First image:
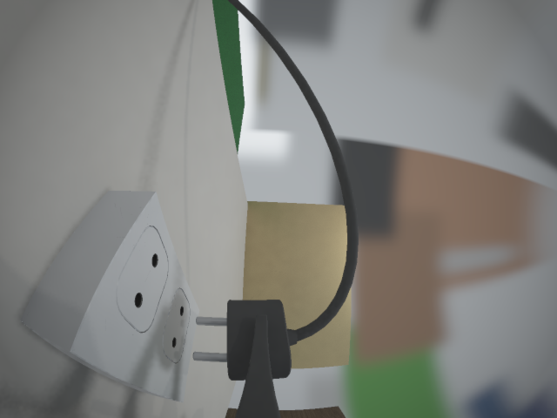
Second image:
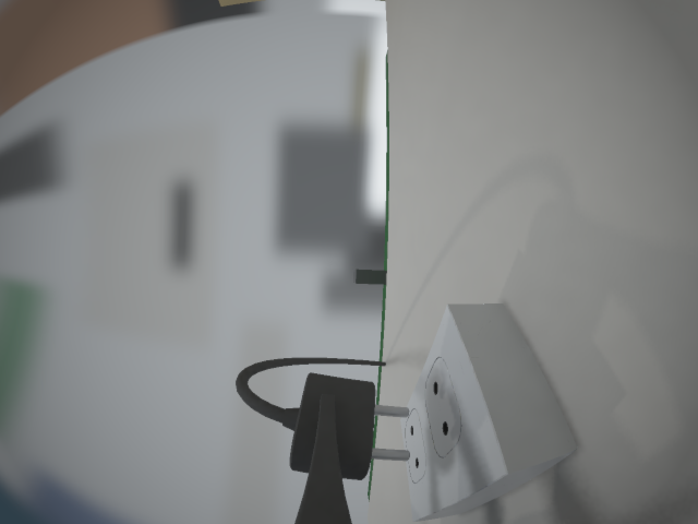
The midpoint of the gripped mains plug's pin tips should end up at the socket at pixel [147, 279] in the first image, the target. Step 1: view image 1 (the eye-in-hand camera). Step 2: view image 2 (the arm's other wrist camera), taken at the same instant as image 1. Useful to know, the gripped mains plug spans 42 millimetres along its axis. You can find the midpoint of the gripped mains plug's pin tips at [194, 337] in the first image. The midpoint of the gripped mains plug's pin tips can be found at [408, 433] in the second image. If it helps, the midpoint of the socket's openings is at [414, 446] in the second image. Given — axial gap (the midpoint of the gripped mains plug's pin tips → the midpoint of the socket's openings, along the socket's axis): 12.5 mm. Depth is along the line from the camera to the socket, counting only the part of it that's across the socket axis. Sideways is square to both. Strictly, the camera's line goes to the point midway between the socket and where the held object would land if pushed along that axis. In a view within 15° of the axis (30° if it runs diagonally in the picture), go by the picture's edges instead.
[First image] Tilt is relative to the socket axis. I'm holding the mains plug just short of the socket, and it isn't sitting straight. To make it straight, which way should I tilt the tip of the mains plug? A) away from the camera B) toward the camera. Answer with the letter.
A
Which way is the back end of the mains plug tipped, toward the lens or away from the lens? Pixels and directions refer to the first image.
Away from the lens
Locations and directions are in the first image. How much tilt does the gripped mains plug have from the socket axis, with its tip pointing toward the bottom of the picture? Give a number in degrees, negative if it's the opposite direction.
4
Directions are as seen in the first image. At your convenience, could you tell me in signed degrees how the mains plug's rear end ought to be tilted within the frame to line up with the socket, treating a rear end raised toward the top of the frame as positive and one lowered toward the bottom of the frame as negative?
-4°
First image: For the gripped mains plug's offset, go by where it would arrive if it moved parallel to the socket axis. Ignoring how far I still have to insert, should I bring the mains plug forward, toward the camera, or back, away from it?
I should bring it forward.
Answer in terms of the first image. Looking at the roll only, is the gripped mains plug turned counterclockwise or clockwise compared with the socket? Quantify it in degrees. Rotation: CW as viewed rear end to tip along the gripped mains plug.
clockwise, 2°
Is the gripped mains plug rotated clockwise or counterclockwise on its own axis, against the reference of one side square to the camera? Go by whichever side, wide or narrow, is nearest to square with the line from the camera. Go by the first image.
clockwise
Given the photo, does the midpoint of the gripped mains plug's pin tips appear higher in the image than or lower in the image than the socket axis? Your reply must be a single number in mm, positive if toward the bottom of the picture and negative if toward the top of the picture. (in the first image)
21.5
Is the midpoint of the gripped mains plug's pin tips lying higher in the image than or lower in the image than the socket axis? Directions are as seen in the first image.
lower
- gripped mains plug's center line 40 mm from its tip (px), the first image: [279, 338]
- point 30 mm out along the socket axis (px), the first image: [222, 288]
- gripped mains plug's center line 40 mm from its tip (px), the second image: [305, 421]
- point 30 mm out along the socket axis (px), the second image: [355, 449]
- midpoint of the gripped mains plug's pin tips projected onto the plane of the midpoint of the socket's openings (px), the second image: [438, 430]
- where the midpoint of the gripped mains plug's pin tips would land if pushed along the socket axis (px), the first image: [170, 333]
